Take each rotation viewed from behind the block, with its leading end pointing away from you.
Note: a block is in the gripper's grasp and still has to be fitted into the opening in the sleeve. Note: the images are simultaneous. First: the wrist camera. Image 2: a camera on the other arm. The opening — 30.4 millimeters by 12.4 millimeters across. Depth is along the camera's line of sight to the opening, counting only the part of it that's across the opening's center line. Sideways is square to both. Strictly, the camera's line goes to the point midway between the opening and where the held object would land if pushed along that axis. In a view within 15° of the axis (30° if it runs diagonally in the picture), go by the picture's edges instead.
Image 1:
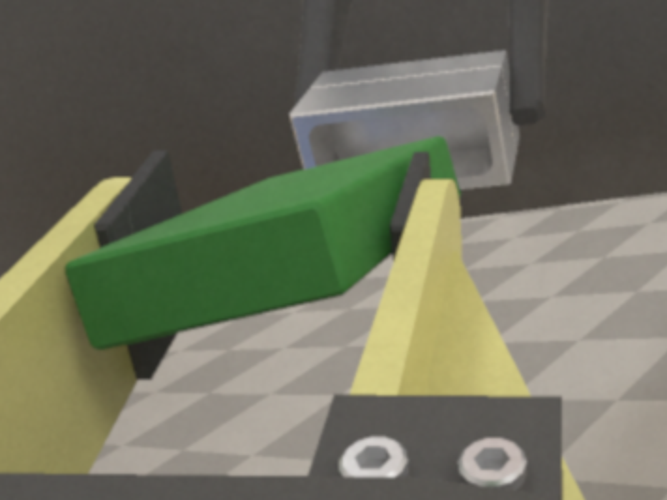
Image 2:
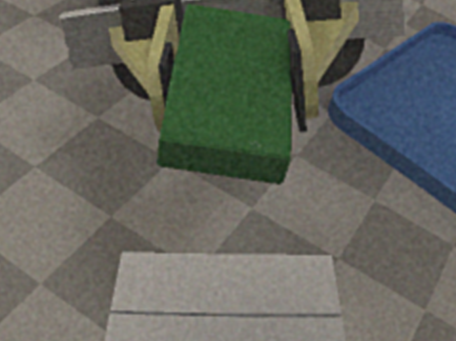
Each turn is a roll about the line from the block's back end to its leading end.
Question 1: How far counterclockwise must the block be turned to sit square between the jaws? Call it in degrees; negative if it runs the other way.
-15

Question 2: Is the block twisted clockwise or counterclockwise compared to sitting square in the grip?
counterclockwise
